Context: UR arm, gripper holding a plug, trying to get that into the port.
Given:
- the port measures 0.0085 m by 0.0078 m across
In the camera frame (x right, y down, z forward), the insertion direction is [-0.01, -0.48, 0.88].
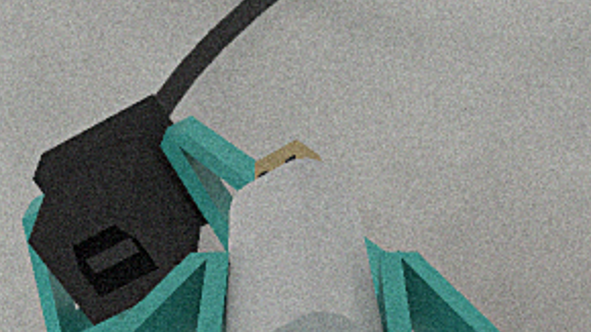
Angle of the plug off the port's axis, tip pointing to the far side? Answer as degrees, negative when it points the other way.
7
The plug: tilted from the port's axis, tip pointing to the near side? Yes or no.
No
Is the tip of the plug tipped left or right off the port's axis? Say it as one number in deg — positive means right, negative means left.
-1
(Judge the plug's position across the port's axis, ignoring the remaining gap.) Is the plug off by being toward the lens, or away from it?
Toward the lens, 15.1 mm.
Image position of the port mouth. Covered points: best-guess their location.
[111, 259]
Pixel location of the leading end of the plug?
[291, 175]
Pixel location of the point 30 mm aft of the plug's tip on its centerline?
[301, 291]
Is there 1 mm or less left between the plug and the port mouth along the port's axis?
Yes
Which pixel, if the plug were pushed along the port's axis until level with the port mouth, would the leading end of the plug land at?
[291, 172]
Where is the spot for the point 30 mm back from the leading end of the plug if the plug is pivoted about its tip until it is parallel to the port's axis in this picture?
[289, 322]
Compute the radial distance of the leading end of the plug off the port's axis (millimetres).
24.8 mm
